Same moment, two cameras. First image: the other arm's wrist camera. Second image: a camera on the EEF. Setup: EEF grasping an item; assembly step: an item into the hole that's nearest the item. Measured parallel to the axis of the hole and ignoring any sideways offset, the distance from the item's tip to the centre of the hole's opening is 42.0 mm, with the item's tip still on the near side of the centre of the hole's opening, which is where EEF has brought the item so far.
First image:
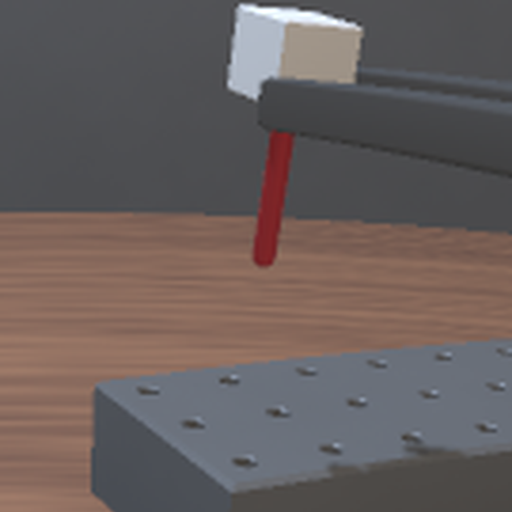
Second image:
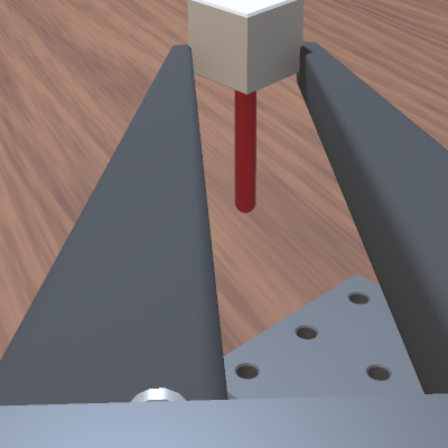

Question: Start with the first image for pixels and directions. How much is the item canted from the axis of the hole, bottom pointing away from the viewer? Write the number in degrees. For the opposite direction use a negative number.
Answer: 1
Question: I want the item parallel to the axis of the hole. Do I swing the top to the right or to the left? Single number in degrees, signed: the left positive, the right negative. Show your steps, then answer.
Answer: Bottom at (262, 267)
50 mm back along its center line: (300, 15)
If it were straight, that would be at (281, 13)
The difference has a component of 19.2 px to the right
At about 5.53 px/mm, that's 19.2 / 5.53 = 3.5 mm
Its top leans asin(3.5 / 50) = 4° that way, so its bottom points to the left
Answer: 4
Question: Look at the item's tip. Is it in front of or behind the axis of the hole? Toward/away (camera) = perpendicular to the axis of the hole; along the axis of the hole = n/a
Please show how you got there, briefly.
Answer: The first image: bottom at (262, 267), hole at (245, 461)
The second image: bottom at (245, 211), hole at (247, 370)
Let g be the gap along the axis, d the offset away from the first image's camera, and s the offset to the right in the first image
s ≈ 0.0 mm
In the first image it looks 38.3 mm out along the axis: 0.92 g + 0.4 d = 38.3
In the second image it looks -0.6 mm across the axis (right is positive): 0.97 d + 0.24 s = -0.6
Solving: g = 41.9 mm, d = -0.6 mm
Answer: In front
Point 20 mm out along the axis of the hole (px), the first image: (253, 371)
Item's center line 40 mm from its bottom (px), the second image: (245, 42)
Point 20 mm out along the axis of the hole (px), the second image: (247, 297)
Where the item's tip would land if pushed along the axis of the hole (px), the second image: (244, 371)
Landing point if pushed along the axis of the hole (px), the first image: (245, 462)
